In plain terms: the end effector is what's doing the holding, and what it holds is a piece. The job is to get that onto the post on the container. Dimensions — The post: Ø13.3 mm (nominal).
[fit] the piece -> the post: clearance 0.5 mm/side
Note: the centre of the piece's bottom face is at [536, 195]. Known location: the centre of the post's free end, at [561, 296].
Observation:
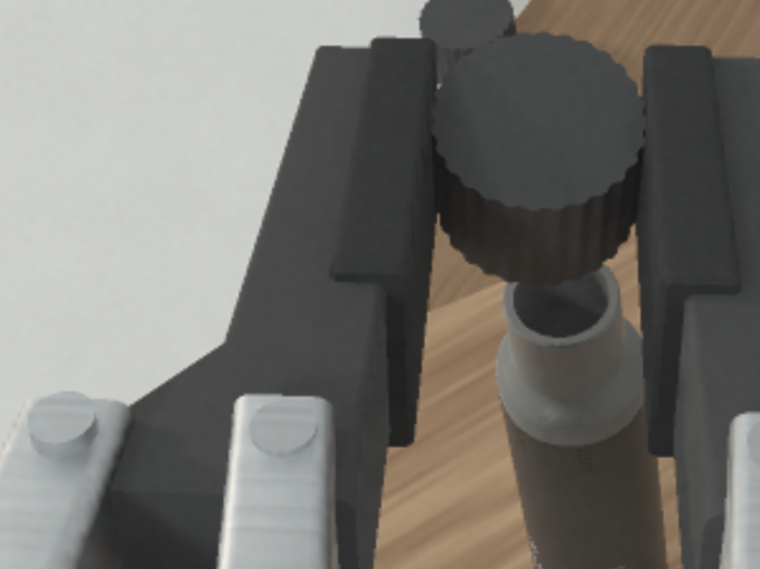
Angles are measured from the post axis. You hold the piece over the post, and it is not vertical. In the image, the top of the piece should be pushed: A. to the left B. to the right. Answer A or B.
A
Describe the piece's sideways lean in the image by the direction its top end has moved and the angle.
Right, 6°
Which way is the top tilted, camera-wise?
Toward the camera.
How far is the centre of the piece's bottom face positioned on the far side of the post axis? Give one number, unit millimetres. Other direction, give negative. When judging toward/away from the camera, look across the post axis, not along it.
-10.2
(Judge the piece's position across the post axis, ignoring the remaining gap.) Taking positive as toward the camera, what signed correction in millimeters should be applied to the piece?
-10.2 mm
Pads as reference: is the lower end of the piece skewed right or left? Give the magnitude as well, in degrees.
0°
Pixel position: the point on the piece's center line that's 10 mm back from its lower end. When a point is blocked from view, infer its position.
[538, 136]
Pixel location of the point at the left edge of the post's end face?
[502, 305]
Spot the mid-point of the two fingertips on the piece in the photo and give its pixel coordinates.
[538, 124]
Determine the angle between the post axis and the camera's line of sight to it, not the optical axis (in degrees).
36°
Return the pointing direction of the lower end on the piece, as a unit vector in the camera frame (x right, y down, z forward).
[0.01, 0.67, 0.74]
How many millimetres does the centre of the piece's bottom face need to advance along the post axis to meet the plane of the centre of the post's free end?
29.9 mm
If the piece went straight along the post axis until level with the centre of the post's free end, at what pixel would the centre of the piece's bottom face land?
[564, 375]
